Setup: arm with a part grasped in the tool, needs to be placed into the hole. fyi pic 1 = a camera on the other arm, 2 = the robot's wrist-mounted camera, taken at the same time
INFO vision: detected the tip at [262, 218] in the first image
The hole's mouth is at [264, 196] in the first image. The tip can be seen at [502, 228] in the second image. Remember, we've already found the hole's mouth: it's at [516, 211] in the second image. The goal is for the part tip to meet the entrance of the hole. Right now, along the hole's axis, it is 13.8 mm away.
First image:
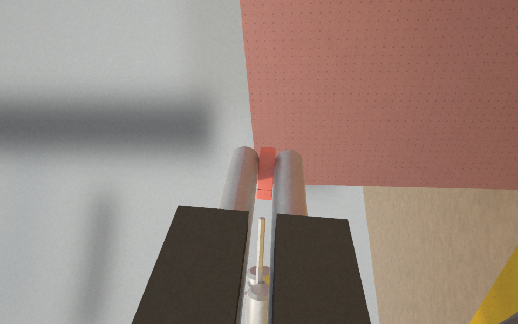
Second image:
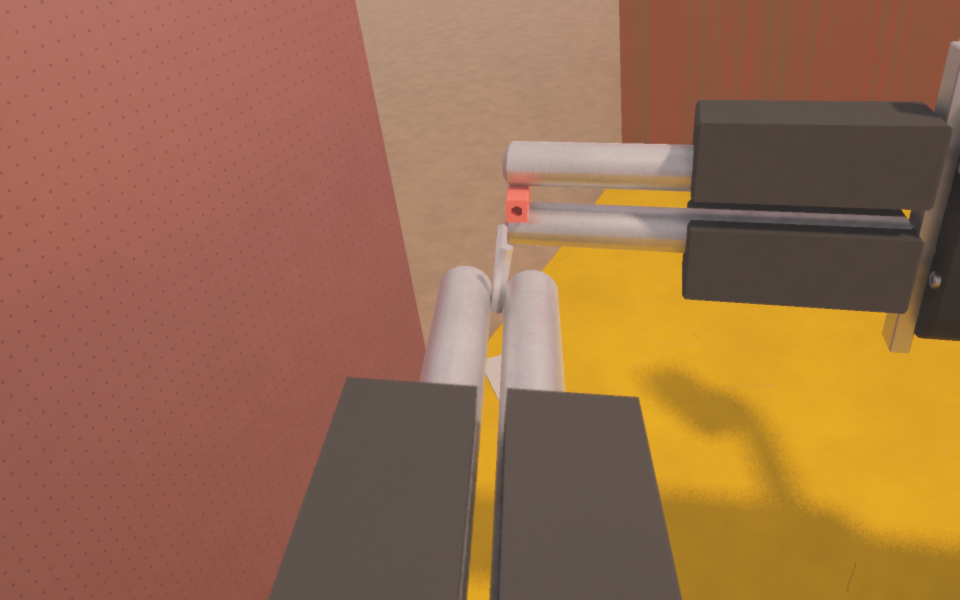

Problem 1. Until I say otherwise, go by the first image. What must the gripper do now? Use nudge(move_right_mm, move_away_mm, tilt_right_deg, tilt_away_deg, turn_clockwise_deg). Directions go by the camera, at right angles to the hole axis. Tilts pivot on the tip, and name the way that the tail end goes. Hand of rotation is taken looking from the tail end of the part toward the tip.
nudge(0.1, -3.5, -2, 3, -11)
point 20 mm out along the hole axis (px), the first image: [261, 232]
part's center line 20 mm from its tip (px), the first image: [260, 253]
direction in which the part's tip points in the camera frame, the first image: [0.04, -0.95, -0.32]
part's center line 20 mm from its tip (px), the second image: [500, 258]
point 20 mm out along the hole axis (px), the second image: [512, 237]
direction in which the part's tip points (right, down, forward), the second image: [0.05, -0.49, 0.87]
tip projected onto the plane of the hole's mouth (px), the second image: [505, 211]
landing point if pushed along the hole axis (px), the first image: [264, 193]
